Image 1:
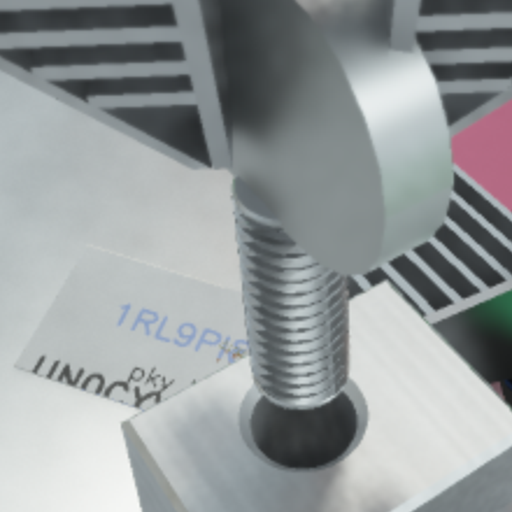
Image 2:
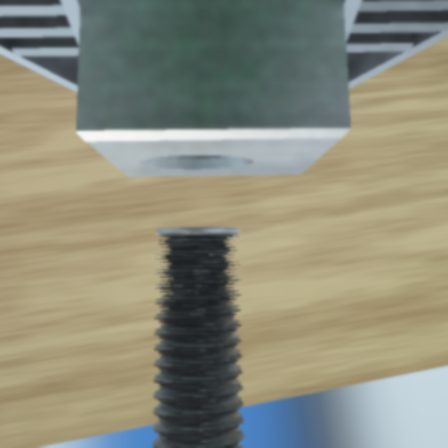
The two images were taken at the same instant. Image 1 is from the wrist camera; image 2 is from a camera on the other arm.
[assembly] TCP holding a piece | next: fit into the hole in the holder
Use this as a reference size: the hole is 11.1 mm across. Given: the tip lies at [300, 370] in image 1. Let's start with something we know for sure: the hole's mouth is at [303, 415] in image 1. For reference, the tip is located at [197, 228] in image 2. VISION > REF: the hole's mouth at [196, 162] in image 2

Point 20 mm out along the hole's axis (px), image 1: [295, 284]
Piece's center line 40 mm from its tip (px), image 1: [279, 41]
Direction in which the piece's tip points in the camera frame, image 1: [0.03, 0.77, 0.64]
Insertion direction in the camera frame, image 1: [0.03, 0.77, 0.64]
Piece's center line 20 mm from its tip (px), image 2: [198, 418]
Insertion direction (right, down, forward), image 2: [-0.01, -0.97, 0.24]
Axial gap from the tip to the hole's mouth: 7.5 mm
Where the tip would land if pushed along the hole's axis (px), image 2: [196, 162]
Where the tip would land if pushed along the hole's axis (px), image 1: [303, 415]
